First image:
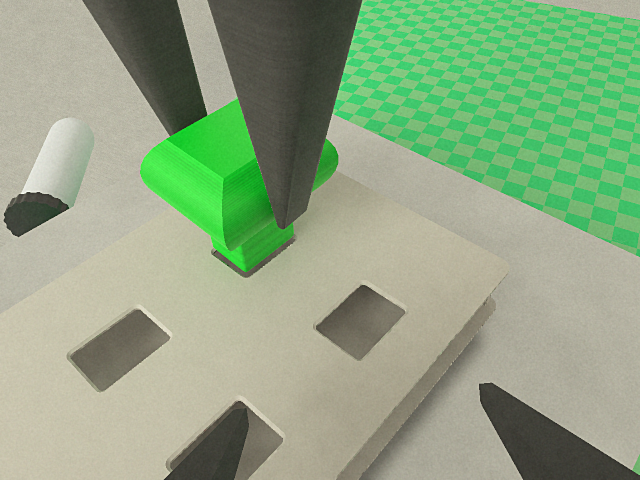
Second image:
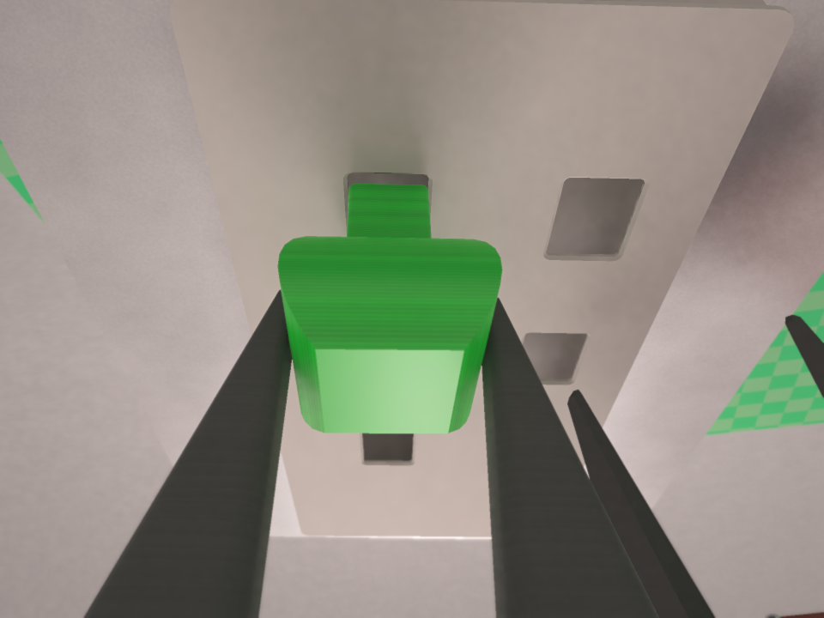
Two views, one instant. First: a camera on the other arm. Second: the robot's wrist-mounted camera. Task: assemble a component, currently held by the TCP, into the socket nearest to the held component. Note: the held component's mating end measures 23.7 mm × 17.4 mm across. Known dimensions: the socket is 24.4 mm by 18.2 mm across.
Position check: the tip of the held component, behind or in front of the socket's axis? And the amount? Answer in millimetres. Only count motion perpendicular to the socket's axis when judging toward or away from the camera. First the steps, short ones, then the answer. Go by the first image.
The first image: tip at (254, 242), socket at (254, 244)
The second image: tip at (387, 221), socket at (388, 217)
Let g be the gap along the axis, d the offset away from the first image's camera, and s the offset to the right in the first image
s ≈ 0.0 mm
In the first image it looks 1.0 mm out along the axis: 0.7 g + 0.71 d = 1.0
In the second image it looks 0.9 mm out along the axis: 0.66 g - 0.43 d - 0.61 s = 0.9
Solving: g = 1.4 mm, d = 0.0 mm
=> 0.0 mm
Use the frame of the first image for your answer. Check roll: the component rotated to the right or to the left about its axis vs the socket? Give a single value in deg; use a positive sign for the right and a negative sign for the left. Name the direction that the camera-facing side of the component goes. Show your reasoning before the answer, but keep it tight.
Across its tip, its midline runs from (230, 260) to (277, 224)
Matched to the socket, that would run from (230, 260) to (276, 224)
So it's rolled about 1° to the left
=> -1
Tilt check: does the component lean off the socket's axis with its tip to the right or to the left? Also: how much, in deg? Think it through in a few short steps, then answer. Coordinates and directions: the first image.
Tip at (254, 242)
30 mm back along its center line: (242, 177)
If it were straight, that would be at (243, 175)
The difference has a component of 1.2 px to the left
At about 3.24 px/mm, that's 1.2 / 3.24 = 0.4 mm
Its rear end leans asin(0.4 / 30) = 1° that way, so its tip points to the right
=> 1° right
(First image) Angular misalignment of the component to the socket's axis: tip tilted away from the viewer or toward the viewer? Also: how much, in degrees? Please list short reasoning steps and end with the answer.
If it were straight, the component would be seen about 45° from end-on
It's seen about 43° from end-on
Its rear end leans 45 - 43 = 2° toward the viewer, so its tip points away from the viewer
=> 2° away
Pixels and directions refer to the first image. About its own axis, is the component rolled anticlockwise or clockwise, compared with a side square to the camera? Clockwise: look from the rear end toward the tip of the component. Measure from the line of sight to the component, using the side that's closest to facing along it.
Anticlockwise
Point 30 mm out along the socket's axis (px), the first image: (244, 178)
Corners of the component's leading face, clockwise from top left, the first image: (214, 248), (261, 214), (293, 235), (246, 272)
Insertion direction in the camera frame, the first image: [0.01, 0.70, 0.72]
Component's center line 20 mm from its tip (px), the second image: (388, 286)
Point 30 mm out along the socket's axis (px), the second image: (384, 315)
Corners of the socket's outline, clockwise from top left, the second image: (346, 174), (429, 176), (424, 255), (351, 253)
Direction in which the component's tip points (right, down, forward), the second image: [-0.02, -0.78, 0.62]
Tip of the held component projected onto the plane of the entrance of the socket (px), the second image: (388, 217)
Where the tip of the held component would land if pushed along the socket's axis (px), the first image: (254, 244)
